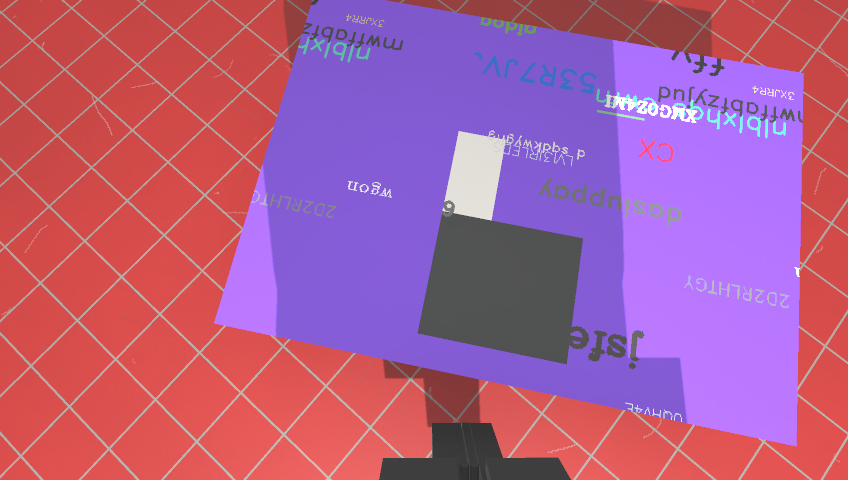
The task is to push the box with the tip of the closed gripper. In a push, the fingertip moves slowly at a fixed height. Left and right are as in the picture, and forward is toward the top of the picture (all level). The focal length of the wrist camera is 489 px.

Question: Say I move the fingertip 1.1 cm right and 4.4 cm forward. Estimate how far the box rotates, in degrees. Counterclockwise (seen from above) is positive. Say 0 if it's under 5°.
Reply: 0
